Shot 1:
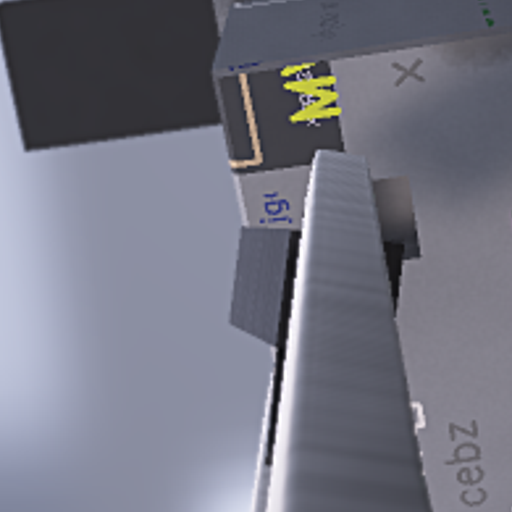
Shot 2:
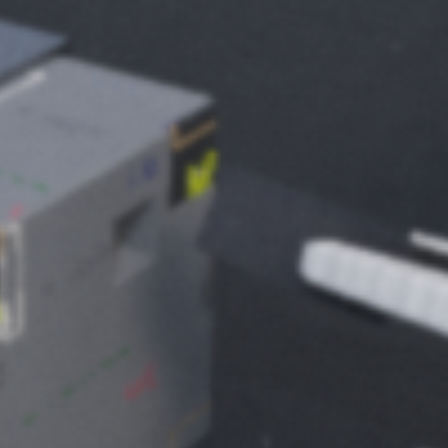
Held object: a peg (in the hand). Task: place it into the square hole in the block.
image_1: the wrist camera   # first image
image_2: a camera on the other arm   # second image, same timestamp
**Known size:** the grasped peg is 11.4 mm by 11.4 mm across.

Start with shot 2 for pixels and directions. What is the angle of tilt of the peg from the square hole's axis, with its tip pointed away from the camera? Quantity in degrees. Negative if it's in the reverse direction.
-29
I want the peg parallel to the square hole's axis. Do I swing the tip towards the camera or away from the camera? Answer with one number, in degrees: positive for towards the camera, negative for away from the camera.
-29
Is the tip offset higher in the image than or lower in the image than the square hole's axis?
higher
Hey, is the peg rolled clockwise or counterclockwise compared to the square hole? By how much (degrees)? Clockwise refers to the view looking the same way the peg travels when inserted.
20° clockwise
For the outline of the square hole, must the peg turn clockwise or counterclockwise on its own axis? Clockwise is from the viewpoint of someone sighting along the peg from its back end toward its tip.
counterclockwise
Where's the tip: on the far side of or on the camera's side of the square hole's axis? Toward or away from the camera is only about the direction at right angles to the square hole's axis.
camera's side
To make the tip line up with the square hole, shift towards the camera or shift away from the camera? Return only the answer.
away
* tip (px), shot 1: [282, 281]
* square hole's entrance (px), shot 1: [368, 224]
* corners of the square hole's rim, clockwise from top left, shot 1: [314, 188], [408, 174], [421, 257], [330, 271]
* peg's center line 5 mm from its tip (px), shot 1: [292, 283]
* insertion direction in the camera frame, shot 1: [-0.06, -0.25, 0.97]
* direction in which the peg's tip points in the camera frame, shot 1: [-0.30, 0.18, 0.94]
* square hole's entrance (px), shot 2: [134, 241]
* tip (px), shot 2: [210, 204]
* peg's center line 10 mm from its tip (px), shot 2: [278, 231]
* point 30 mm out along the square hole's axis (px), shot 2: [317, 306]
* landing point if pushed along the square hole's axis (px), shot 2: [136, 179]
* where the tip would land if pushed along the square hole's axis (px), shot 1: [286, 233]
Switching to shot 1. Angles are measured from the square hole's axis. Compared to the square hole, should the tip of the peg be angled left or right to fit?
Right.
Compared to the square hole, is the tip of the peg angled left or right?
Left.
